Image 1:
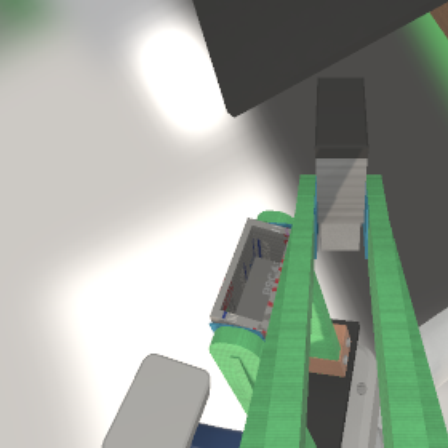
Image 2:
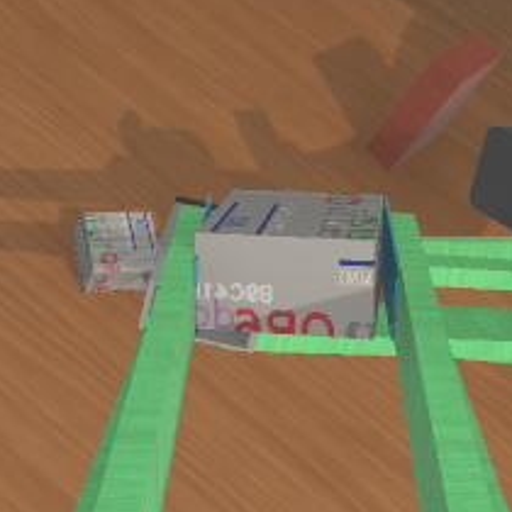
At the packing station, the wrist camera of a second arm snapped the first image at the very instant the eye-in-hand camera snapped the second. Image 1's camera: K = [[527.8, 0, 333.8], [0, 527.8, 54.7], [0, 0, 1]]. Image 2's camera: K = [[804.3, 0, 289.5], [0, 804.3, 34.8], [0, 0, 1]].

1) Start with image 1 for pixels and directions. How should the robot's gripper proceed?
Swing the gripped lid's rear end 2.5° right and 10.1° to the near side, pivoting on its leading end. Twist it 13.7° clockwise, as seen from its rear end. Move the gripped lid 28.9 mm right and 15.5 mm to the far side. Then push it straight on.
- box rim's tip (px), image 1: (340, 214)
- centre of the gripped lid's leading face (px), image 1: (256, 270)
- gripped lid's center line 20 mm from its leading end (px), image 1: (259, 292)
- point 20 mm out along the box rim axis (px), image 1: (339, 248)
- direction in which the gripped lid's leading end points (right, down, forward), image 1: [0.06, -0.68, -0.73]
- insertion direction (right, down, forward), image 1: [0.00, -0.79, -0.61]
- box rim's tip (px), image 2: (201, 316)
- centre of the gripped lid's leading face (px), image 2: (307, 232)
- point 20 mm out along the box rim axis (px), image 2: (189, 366)
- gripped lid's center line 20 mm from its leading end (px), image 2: (293, 263)
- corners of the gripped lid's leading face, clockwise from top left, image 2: (233, 189), (382, 194), (382, 276), (234, 268)
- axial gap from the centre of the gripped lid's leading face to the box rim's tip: 3.5 mm
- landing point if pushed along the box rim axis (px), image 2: (307, 226)
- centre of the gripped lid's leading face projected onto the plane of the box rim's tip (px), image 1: (255, 264)
